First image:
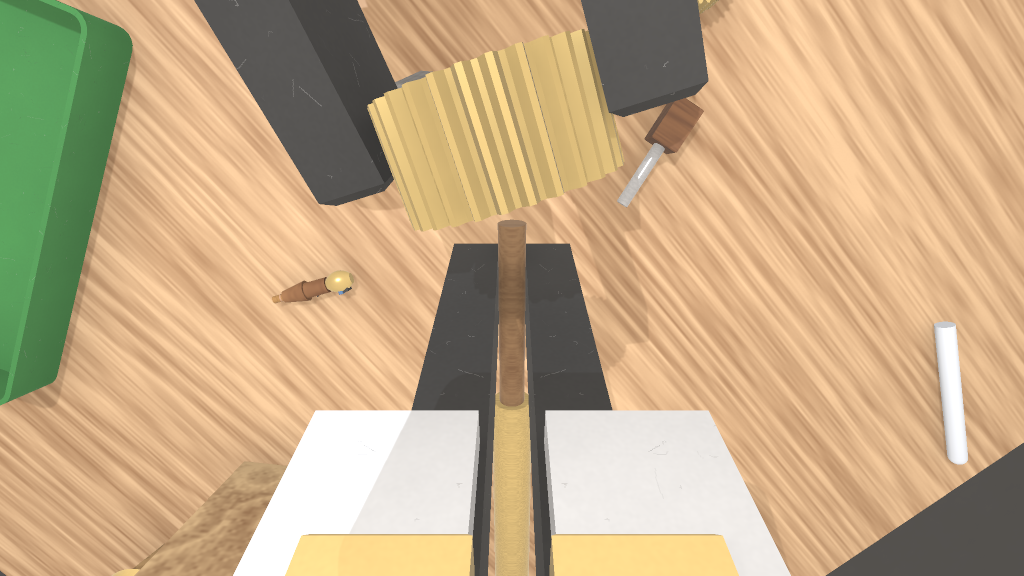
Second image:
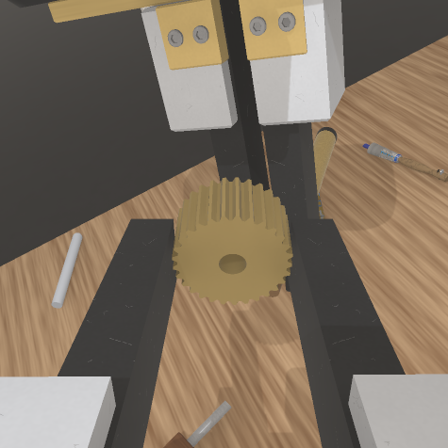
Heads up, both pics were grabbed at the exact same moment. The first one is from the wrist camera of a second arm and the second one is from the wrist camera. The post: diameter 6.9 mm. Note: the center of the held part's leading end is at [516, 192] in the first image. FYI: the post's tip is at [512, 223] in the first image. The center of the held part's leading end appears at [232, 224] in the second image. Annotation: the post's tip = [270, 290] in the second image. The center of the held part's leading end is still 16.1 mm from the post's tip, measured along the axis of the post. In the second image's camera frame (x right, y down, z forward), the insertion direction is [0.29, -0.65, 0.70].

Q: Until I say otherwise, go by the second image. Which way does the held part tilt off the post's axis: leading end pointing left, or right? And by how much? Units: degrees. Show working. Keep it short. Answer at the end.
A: Leading end at [232, 224]
10 mm back along its center line: [232, 246]
If it were straight, that would be at [221, 245]
The difference has a component of 10.6 px right
At about 3.55 px/mm, that's 10.6 / 3.55 = 3.0 mm
Its back end leans asin(3.0 / 10) = 17° that way, so its leading end points left
Final answer: 17° left
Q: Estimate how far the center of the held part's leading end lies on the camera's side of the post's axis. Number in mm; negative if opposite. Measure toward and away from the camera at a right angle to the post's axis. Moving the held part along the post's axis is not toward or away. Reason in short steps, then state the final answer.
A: The second image: leading end at [232, 224], post at [270, 290]
The first image: leading end at [516, 192], post at [512, 223]
Let g be the gap along the axis, d the offset away from the second image's camera, and s the offset to the right in the second image
s ≈ -20.2 mm
In the second image it looks -14.6 mm out along the axis: 0.72 g + 0.69 d + 0.05 s = -14.6
In the first image it looks 4.5 mm out along the axis: 0.96 g + 0.23 d + 0.12 s = 4.5
Solving: g = 15.9 mm, d = -36.3 mm
Final answer: 36.3
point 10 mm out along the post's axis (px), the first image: [512, 181]
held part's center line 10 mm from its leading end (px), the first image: [495, 126]
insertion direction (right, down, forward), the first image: [0.00, 0.92, 0.39]
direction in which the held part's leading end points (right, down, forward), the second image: [-0.02, -0.69, 0.72]
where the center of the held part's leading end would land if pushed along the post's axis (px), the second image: [247, 195]
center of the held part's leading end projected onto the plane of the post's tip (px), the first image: [516, 291]
